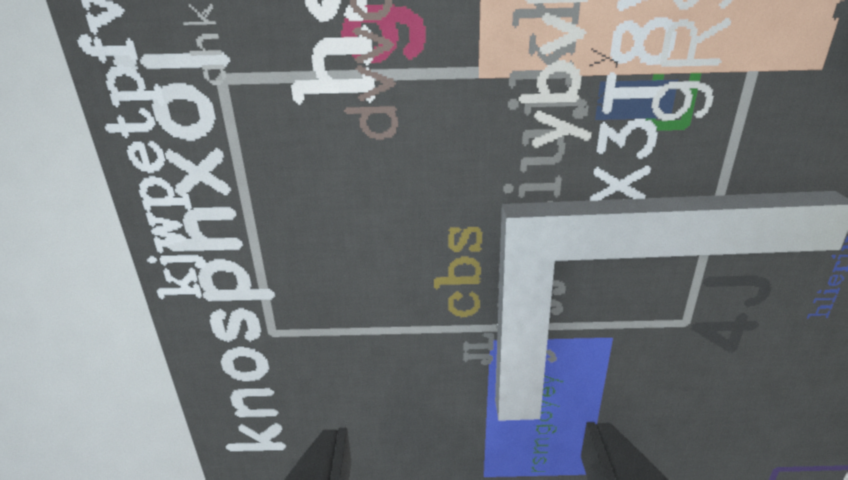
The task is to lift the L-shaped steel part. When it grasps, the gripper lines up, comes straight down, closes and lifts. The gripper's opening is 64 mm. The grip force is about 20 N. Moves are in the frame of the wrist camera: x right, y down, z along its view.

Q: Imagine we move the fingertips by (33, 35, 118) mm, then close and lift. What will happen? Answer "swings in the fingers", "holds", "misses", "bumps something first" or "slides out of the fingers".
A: misses

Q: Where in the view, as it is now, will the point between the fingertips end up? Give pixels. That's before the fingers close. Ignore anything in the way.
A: (515, 423)

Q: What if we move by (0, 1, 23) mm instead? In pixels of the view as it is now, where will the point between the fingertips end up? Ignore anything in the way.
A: (460, 416)

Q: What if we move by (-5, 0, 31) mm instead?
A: (442, 407)

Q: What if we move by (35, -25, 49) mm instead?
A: (550, 323)

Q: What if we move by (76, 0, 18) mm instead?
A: (708, 419)

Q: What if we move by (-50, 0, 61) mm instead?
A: (324, 382)

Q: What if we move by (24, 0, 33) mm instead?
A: (529, 404)
